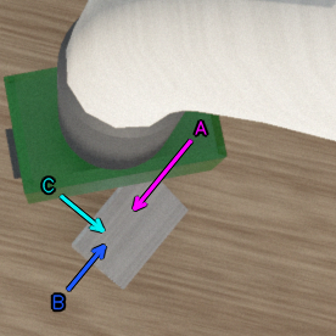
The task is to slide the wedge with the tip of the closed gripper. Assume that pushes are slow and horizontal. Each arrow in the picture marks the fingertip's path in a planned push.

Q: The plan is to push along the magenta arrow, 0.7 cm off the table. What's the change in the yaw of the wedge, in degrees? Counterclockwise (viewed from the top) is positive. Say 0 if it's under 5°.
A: 0
